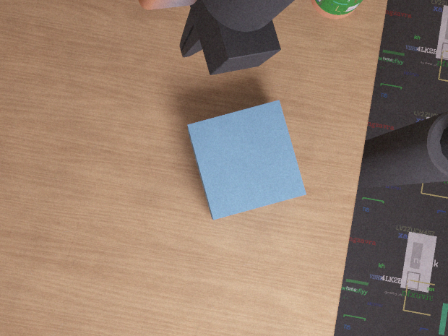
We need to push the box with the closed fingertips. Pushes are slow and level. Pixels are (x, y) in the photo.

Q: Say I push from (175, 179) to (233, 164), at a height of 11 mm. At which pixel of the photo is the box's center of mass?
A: (244, 161)

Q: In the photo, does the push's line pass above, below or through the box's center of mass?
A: Through it

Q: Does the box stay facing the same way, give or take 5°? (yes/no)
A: yes
